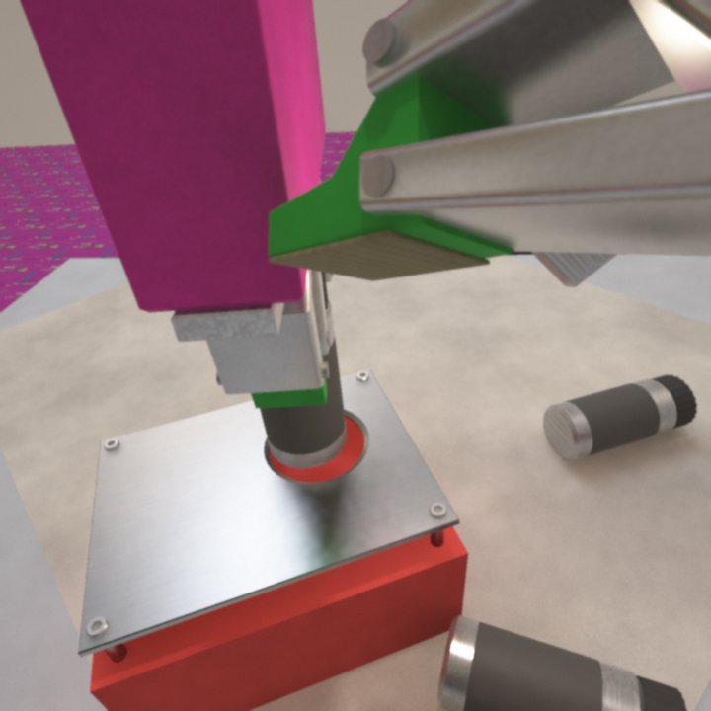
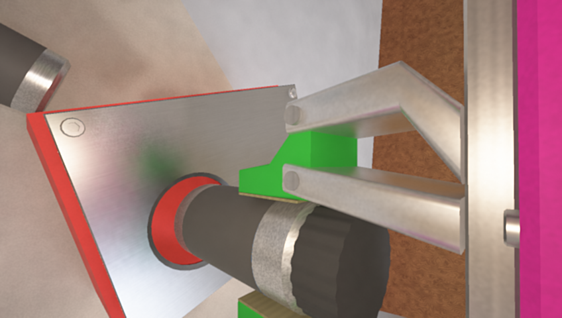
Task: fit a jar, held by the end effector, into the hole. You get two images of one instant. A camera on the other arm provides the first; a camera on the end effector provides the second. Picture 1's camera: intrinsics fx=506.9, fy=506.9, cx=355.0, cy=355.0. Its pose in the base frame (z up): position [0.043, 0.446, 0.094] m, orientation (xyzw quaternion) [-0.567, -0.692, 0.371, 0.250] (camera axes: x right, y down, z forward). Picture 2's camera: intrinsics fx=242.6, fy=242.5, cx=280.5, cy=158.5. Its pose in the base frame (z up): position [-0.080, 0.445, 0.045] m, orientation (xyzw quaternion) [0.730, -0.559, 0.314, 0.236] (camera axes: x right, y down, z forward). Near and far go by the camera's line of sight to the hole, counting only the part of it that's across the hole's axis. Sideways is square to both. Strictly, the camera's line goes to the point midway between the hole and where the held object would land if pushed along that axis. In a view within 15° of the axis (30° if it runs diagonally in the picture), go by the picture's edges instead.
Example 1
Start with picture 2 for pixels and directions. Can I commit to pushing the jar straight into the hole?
Yes. It's lined up and straight, so slide it straight in.
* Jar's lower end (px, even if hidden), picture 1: [308, 441]
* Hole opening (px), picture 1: [316, 441]
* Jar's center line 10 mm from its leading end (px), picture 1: [305, 423]
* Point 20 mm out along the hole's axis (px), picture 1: [310, 405]
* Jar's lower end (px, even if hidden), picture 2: [206, 218]
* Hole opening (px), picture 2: [199, 220]
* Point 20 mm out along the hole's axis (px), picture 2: [224, 228]
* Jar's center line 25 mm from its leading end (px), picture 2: [239, 228]
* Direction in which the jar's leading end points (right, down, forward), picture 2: [-0.72, 0.01, 0.69]
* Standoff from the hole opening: 1.2 mm
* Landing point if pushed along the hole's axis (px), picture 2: [205, 217]
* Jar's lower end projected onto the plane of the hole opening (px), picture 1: [309, 443]
